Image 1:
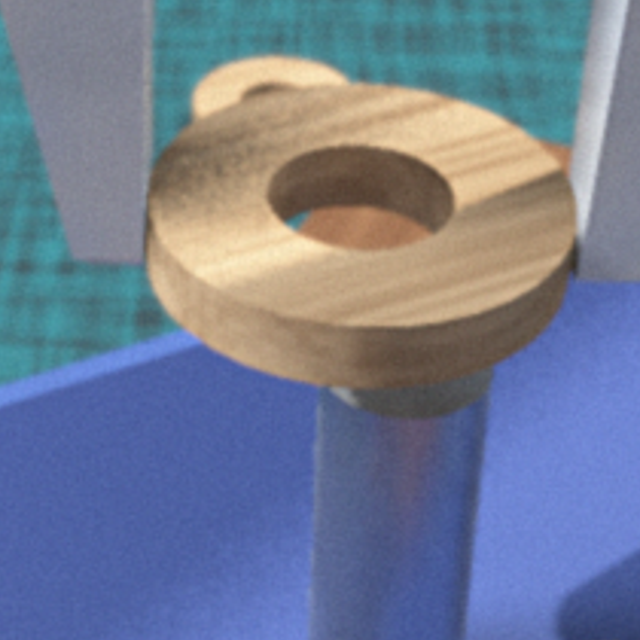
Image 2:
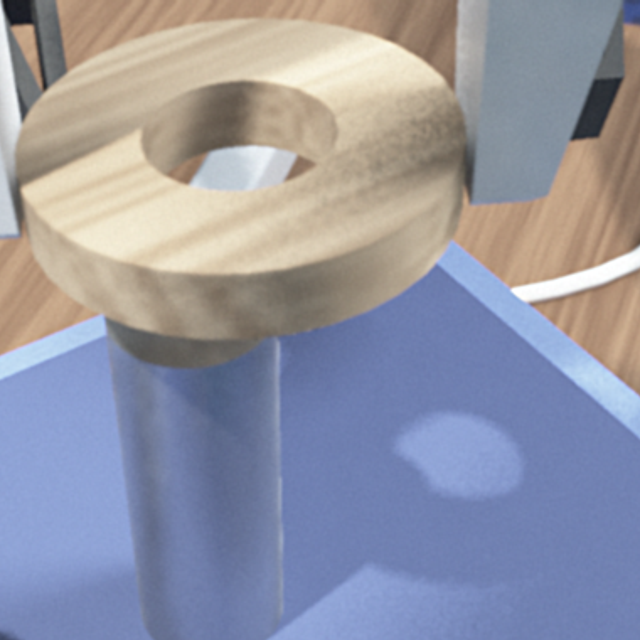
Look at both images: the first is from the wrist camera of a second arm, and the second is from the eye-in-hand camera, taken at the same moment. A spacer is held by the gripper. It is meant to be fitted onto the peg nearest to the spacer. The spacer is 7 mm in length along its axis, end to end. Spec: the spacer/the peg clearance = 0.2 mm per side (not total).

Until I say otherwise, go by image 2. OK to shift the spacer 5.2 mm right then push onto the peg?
Not yet. That move goes the wrong way. Move the spacer 5.2 mm left. Then push it straight on.
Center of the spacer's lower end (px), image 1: (355, 258)
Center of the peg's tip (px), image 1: (406, 364)
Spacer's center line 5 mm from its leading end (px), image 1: (359, 213)
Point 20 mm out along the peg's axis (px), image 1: (419, 184)
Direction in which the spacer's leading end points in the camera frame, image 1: [0.01, 0.77, 0.64]
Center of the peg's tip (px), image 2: (190, 310)
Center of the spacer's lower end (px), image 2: (242, 200)
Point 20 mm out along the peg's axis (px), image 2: (177, 124)
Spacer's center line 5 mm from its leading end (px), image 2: (239, 151)
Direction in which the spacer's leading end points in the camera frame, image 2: [0.07, 0.70, 0.71]
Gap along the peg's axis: 11.9 mm
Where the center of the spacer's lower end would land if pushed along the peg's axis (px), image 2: (246, 306)
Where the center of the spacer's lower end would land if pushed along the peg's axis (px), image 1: (350, 363)
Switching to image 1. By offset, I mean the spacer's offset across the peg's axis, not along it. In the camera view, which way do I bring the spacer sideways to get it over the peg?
To the right
